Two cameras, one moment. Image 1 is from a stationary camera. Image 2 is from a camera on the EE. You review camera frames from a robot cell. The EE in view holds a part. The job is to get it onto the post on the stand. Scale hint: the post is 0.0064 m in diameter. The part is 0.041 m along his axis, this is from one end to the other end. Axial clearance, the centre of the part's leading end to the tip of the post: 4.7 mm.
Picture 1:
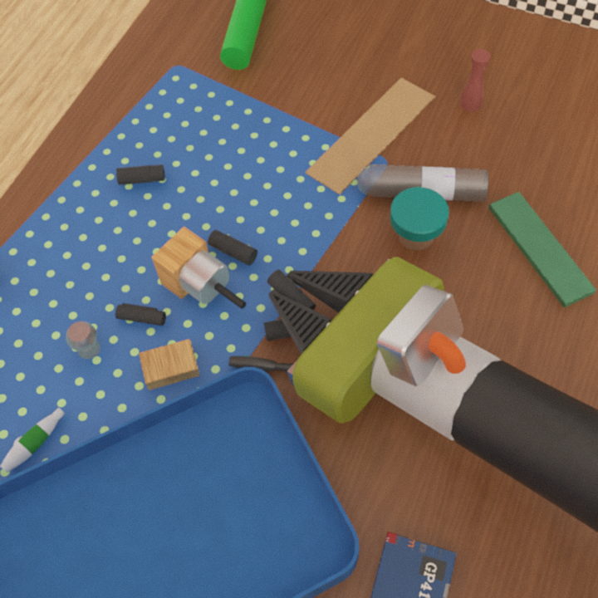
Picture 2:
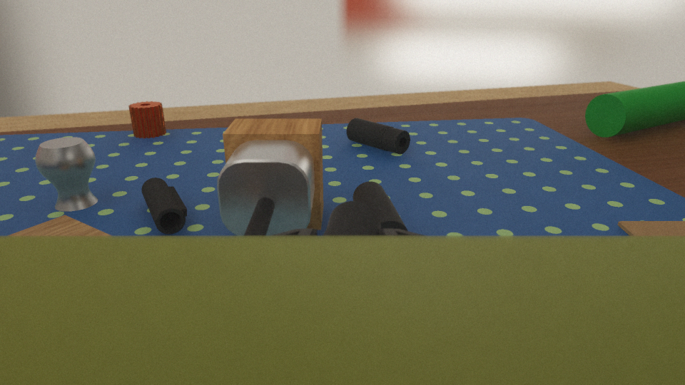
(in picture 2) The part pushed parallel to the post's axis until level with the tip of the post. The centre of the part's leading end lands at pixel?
[354, 215]

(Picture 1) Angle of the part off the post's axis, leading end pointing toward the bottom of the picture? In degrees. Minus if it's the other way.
-9

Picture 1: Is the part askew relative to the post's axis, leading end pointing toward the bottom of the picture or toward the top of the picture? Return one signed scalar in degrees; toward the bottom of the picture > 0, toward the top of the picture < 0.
-9

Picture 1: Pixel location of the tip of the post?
[244, 306]

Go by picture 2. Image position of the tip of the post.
[251, 246]

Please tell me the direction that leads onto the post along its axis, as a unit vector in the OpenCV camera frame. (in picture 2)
[0.00, -0.40, 0.92]

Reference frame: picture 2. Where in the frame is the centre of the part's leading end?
[355, 222]

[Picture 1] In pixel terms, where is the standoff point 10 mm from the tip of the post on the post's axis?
[253, 312]

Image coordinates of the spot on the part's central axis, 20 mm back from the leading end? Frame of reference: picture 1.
[290, 293]

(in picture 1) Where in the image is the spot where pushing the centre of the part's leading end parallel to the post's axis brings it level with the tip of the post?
[269, 272]

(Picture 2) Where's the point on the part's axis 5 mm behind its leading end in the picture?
[353, 232]

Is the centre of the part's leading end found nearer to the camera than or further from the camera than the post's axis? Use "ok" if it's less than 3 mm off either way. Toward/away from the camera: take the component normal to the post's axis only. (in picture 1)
ok

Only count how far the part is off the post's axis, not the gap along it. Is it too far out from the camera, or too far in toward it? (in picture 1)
Too far out from the camera, 2 mm.

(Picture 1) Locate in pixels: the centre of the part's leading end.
[273, 276]

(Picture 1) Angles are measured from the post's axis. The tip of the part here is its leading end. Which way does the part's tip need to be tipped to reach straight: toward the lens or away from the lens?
Away from the lens, by 3°.

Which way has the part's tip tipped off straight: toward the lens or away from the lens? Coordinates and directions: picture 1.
Toward the lens, by 3°.
